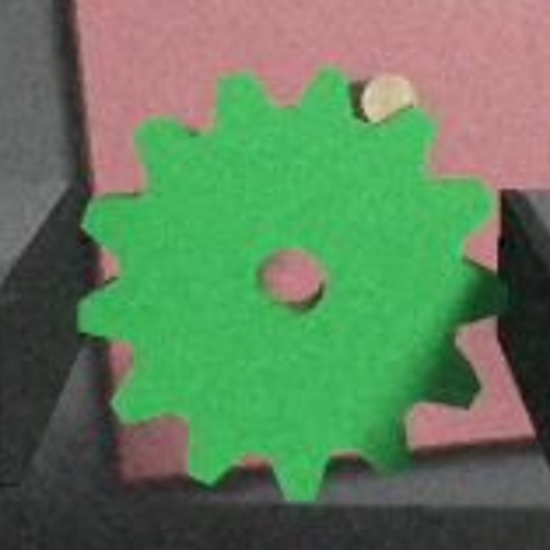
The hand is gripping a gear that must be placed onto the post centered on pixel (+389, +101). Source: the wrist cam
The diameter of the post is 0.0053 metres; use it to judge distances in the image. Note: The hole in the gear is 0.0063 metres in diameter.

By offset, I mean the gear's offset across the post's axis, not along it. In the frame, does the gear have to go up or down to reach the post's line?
It has to go up in the frame.

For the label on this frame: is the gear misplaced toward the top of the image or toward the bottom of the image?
Bottom

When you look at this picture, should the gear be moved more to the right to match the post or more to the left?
right

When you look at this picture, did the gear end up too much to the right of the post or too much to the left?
left
